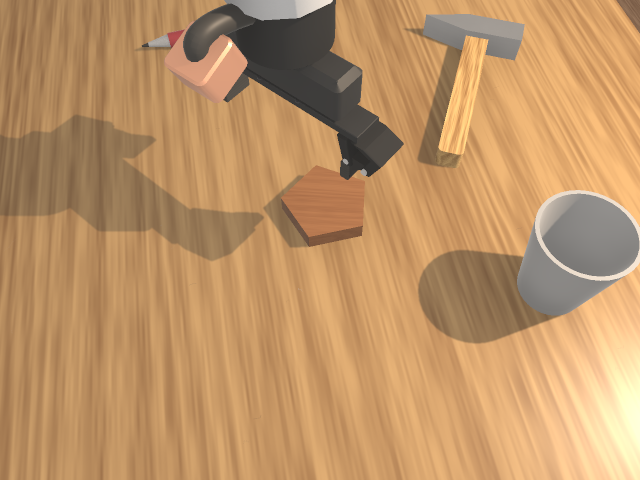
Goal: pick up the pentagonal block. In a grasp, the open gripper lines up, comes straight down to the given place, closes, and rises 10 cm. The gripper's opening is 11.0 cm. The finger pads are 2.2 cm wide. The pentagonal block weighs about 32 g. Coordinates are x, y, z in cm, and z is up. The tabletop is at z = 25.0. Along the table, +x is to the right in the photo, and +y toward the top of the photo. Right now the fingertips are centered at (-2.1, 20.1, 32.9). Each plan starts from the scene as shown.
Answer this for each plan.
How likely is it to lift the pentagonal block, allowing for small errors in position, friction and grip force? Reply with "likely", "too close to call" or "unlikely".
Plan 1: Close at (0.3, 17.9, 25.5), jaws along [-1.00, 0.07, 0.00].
likely
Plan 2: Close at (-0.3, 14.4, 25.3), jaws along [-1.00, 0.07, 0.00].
too close to call
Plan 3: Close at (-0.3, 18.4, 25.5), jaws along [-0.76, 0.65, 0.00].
likely
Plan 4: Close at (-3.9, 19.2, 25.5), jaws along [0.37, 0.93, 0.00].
unlikely
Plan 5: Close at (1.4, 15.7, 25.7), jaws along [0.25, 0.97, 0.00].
likely
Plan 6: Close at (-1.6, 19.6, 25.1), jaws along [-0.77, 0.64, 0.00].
unlikely
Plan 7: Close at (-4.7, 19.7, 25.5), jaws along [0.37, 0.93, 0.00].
unlikely
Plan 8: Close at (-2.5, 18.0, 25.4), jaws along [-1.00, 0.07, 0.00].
unlikely
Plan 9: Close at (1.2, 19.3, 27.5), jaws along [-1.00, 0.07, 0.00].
unlikely
